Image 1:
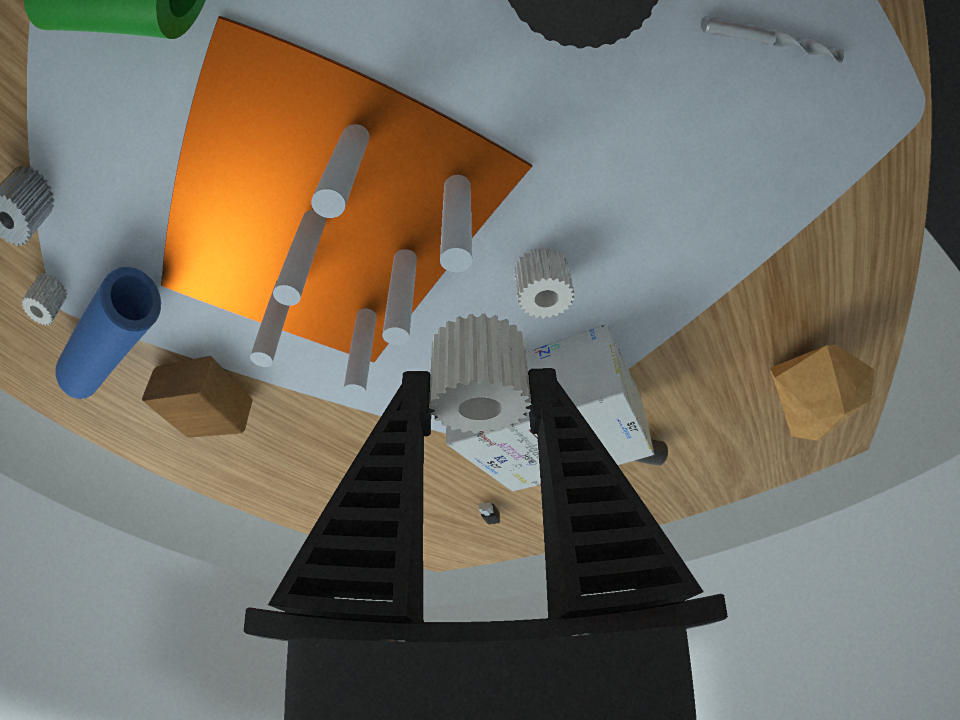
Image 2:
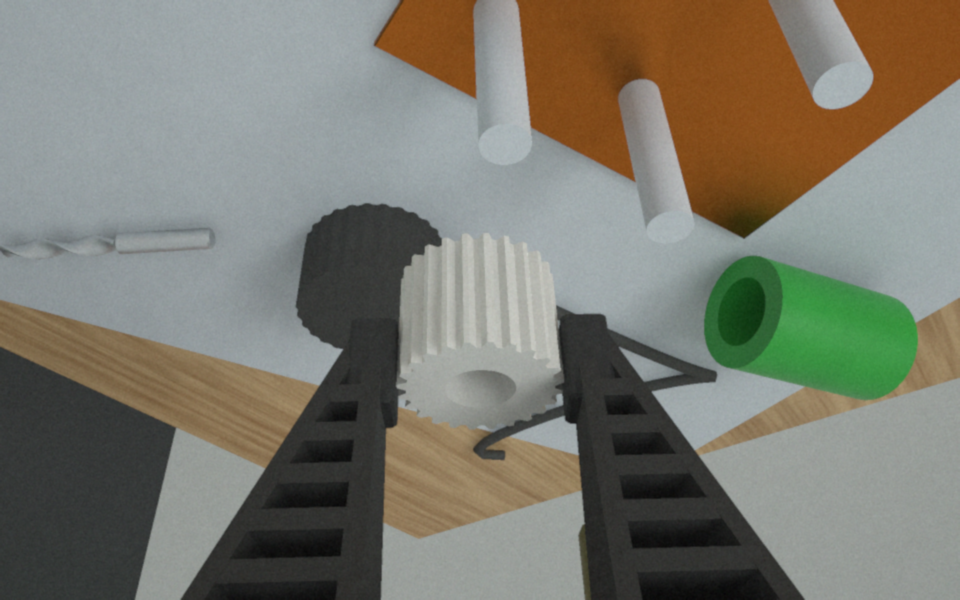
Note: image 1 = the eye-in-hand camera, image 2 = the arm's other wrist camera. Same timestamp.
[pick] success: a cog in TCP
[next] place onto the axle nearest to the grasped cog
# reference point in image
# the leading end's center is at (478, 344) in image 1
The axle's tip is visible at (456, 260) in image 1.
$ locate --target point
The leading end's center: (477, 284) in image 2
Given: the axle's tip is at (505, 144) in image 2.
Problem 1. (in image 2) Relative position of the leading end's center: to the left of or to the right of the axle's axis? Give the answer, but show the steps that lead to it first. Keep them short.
Leading end at (477, 284), axle at (505, 144)
Gap along the axis ≈ 35.0 mm
Pushed straight on, it lands at (472, 144)
Its miss has a component of 32.2 px left
Scale that way ≈ 5.14 px/mm
Offset = 32.2 / 5.14 = 6.3 mm
=> Left
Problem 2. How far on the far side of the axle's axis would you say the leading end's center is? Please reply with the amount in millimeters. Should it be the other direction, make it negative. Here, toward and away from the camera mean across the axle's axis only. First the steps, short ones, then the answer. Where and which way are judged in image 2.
Image 2: leading end at (477, 284), axle at (505, 144)
Image 1: leading end at (478, 344), axle at (456, 260)
Let g be the gap along the axis, d the offset away from image 2's camera, and s the offset to the right in image 2
s ≈ -6.3 mm
In image 2 it looks 22.4 mm out along the axis: 0.66 g + 0.75 d + 0.02 s = 22.4
In image 1 it looks 22.7 mm out along the axis: 0.65 g - 0.76 d + 0.07 s = 22.7
Solving: g = 34.9 mm, d = -0.6 mm
=> -0.6
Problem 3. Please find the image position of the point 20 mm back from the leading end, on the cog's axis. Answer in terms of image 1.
(480, 407)
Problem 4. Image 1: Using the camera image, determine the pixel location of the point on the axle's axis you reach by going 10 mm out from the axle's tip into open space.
(455, 281)
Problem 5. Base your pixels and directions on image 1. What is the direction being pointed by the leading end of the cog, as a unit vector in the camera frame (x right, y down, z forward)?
[-0.03, -0.80, 0.60]
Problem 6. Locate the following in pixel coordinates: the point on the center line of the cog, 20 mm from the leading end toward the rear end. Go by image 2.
(480, 387)
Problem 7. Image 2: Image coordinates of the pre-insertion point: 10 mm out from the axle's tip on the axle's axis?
(507, 180)
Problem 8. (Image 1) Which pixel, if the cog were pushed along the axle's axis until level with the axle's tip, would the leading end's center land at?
(475, 260)
